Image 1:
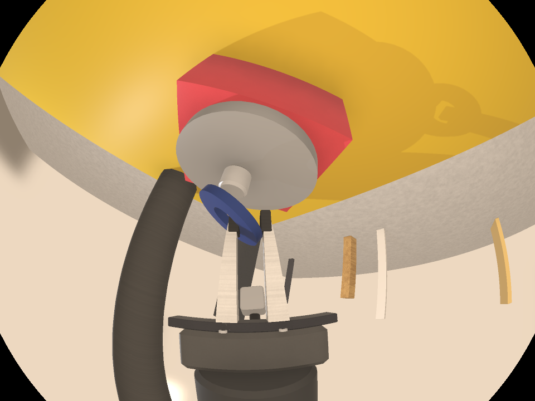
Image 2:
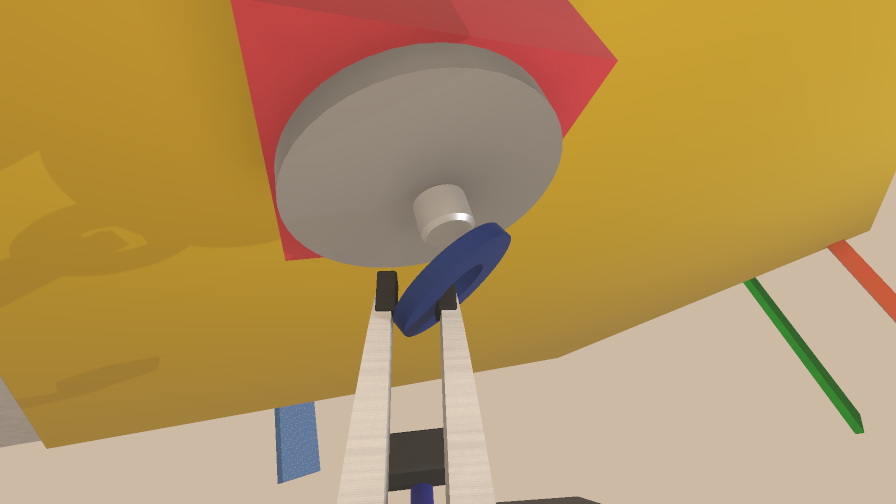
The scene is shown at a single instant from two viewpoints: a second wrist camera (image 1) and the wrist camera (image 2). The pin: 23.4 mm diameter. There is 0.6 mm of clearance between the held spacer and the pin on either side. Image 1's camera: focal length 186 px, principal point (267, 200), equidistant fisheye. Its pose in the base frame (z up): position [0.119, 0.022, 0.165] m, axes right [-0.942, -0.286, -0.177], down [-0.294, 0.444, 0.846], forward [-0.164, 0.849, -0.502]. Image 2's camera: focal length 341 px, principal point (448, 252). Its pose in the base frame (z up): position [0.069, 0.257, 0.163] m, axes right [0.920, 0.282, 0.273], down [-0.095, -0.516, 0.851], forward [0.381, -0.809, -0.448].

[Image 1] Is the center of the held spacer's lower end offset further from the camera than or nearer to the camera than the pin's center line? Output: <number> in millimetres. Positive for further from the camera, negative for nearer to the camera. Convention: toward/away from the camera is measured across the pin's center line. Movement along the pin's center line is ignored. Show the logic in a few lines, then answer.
Image 1: leading end at (232, 213), pin at (231, 191)
Image 2: leading end at (448, 275), pin at (449, 233)
Let g be the gap along the axis, d the offset away from image 1's camera, and s the offset to the right in image 1
s ≈ 5.2 mm
In image 1 it looks 14.7 mm out along the axis: 0.87 g + 0.5 d - 0.01 s = 14.7
In image 2 it looks 15.2 mm out along the axis: 0.87 g - 0.44 d - 0.23 s = 15.2
Solving: g = 18.0 mm, d = -1.7 mm
Final answer: -1.7
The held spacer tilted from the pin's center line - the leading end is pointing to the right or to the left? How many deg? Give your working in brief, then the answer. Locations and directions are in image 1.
Leading end at (232, 213)
10 mm back along its center line: (223, 223)
If it were straight, that would be at (228, 226)
The difference has a component of 6.1 px to the left
At about 1.42 px/mm, that's 6.1 / 1.42 = 4.3 mm
Its rear end leans asin(4.3 / 10) = 25° that way, so its leading end points to the right
Final answer: Right, 25°
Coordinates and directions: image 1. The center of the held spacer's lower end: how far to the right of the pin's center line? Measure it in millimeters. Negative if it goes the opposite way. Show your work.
Leading end at (232, 213), pin at (231, 191)
Gap along the axis ≈ 18.0 mm
Pushed straight on, it lands at (238, 192)
Its miss has a component of 6.7 px to the right
Scale that way ≈ 1.3 px/mm
Offset = 6.7 / 1.3 = 5.2 mm
Final answer: 5.2
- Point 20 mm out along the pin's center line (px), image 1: (224, 214)
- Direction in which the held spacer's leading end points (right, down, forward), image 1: [0.59, -0.67, 0.45]
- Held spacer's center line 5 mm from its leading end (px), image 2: (457, 284)
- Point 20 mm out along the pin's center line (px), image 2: (463, 276)
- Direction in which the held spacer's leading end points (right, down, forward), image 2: [-0.67, -0.68, 0.30]
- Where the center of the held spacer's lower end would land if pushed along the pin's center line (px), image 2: (436, 236)
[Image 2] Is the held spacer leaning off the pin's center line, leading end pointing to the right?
No
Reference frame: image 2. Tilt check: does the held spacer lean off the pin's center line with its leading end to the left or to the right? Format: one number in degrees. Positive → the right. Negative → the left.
-25
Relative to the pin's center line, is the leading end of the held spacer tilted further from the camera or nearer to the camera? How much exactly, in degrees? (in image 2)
Nearer, 7°
